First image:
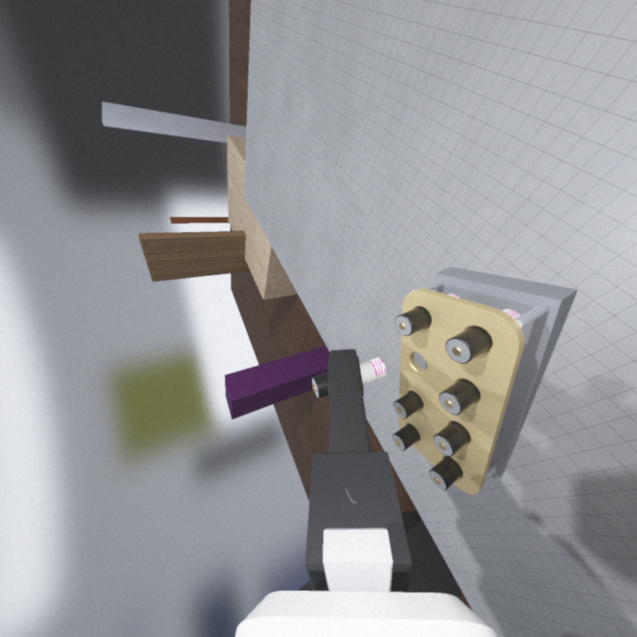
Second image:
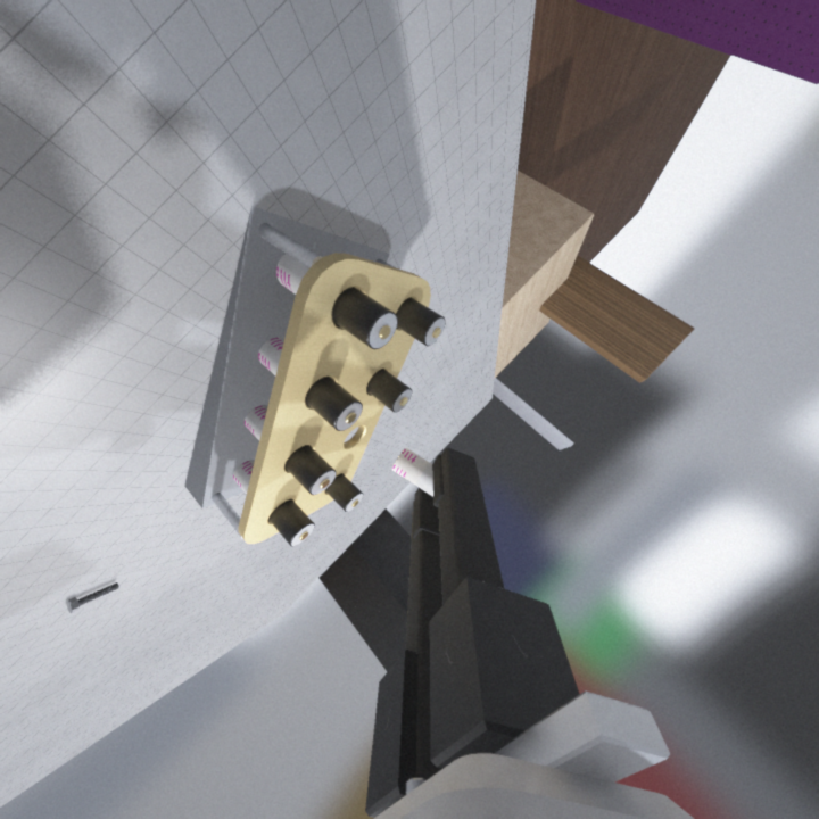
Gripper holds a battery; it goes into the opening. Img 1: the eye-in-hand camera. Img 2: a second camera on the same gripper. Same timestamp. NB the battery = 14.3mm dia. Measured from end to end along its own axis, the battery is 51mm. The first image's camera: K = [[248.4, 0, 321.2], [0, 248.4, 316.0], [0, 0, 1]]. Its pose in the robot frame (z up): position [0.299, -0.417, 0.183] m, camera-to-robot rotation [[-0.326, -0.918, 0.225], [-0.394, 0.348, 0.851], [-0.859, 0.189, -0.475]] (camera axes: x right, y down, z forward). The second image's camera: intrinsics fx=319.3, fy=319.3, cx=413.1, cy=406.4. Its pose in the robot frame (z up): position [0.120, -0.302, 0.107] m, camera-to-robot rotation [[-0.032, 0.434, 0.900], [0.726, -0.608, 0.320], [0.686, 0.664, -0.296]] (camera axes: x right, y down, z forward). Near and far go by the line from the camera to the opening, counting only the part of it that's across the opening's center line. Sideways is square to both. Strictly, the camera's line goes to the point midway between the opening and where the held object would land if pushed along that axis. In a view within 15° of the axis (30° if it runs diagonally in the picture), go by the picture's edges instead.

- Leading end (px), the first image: (381, 367)
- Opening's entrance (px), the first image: (417, 362)
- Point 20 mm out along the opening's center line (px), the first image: (397, 373)
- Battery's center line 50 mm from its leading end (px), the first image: (315, 387)
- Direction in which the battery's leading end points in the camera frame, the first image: [0.94, -0.23, 0.24]
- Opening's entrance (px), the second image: (355, 437)
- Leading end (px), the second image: (399, 458)
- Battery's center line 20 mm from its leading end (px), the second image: (429, 478)
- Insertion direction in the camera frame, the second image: [-0.74, -0.57, 0.36]
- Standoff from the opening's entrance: 23.9 mm
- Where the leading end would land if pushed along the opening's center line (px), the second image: (369, 432)
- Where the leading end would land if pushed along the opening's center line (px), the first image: (404, 354)

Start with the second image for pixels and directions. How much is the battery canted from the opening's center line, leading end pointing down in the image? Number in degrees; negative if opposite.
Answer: 8

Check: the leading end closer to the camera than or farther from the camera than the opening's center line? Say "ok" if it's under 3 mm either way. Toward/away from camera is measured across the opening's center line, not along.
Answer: Farther

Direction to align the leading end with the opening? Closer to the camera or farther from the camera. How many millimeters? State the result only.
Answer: Closer, 9.6 mm

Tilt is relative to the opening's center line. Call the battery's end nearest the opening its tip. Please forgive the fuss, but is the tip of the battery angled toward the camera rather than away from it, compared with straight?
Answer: Yes

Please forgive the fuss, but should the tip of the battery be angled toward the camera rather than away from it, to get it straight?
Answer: No

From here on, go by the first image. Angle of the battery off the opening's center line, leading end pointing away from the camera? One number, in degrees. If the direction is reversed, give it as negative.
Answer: -8

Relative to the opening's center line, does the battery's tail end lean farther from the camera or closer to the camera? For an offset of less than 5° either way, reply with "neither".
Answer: Farther
